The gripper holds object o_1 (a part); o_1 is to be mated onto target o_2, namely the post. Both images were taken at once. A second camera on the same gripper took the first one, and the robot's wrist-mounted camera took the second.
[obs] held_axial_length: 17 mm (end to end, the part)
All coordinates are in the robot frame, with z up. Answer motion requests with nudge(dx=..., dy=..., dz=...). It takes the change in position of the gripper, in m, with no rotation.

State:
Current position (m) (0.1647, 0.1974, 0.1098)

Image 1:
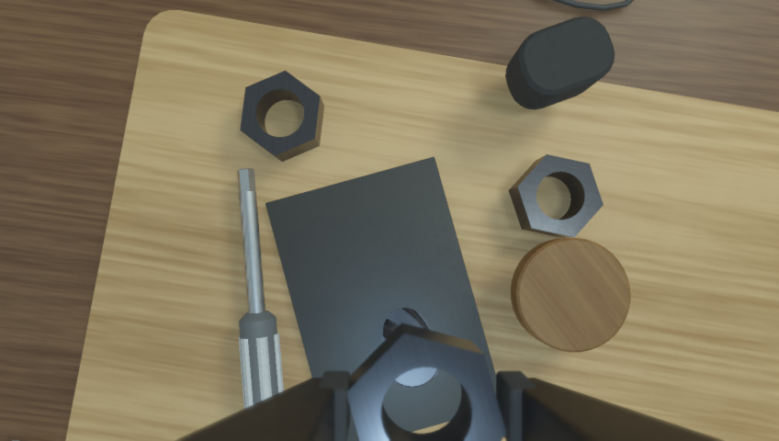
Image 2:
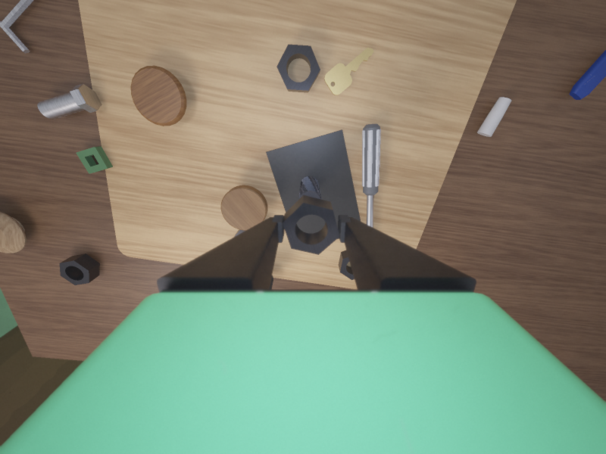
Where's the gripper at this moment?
(0.1647, 0.1974, 0.1098)

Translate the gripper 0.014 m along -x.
nudge(dx=-0.0140, dy=0.0000, dz=0.0000)
